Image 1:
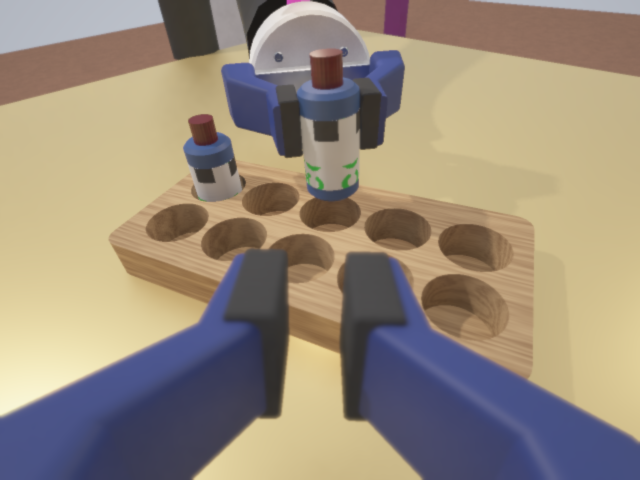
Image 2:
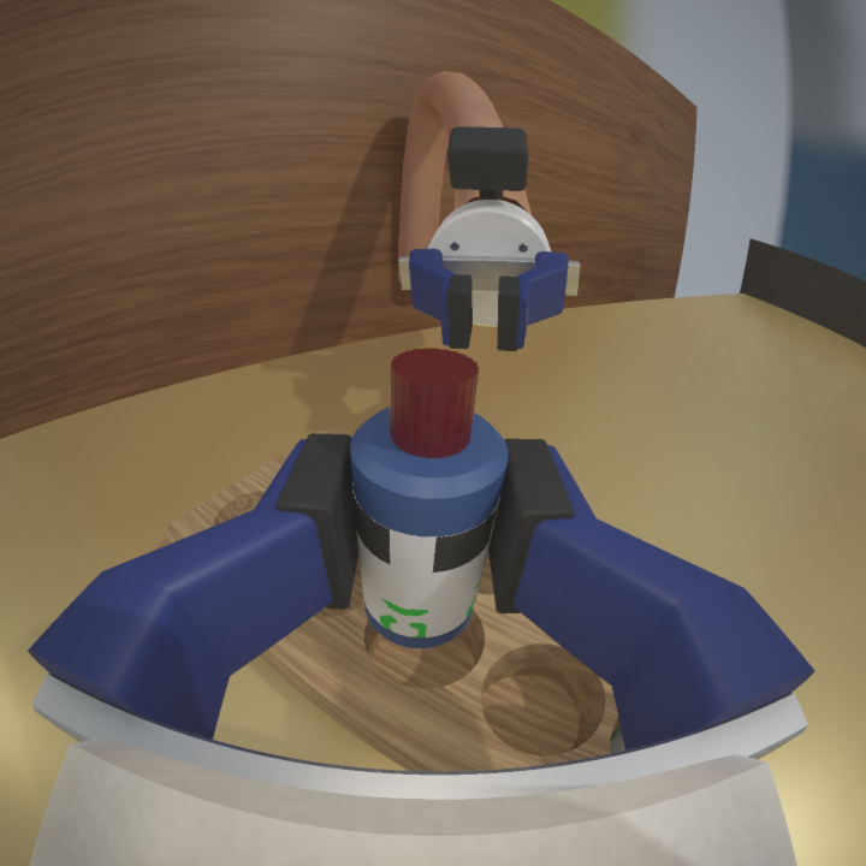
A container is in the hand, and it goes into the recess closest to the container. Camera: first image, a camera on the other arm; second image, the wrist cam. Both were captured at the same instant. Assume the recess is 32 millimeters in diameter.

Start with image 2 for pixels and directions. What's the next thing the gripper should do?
It's lined up and straight, so push it straight in.
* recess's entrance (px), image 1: (330, 212)
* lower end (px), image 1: (333, 189)
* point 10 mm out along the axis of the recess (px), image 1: (329, 196)
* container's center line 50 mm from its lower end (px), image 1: (327, 84)
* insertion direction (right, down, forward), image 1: [0.05, 0.76, 0.65]
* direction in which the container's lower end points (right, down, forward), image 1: [0.07, 0.77, 0.63]
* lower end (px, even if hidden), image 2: (418, 605)
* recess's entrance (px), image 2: (424, 635)
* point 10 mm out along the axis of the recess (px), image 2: (425, 615)
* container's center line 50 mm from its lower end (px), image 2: (430, 432)
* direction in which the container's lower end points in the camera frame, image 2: [-0.05, 0.85, 0.53]
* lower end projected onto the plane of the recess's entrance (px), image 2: (417, 634)
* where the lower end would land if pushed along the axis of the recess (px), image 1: (333, 211)
